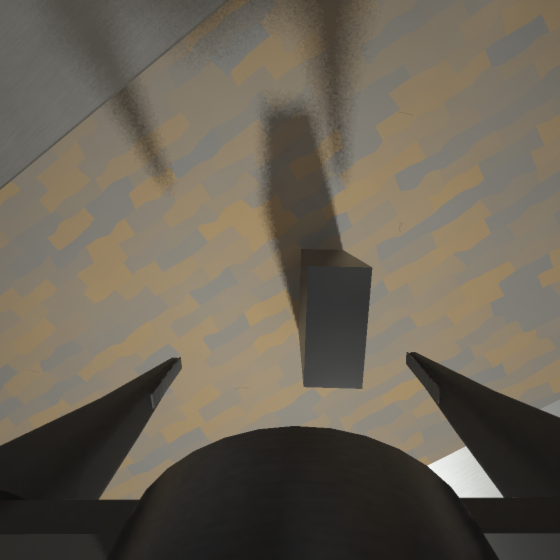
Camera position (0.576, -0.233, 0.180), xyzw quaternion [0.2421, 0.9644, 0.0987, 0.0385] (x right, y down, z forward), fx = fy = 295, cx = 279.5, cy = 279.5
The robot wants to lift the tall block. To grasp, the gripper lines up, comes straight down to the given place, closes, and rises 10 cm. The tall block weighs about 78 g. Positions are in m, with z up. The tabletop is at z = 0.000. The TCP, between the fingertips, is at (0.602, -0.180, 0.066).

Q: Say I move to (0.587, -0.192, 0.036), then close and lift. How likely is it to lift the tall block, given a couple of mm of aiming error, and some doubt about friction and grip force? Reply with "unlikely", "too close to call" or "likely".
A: likely

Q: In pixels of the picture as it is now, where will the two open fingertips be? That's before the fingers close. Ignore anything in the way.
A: (214, 302) and (400, 297)
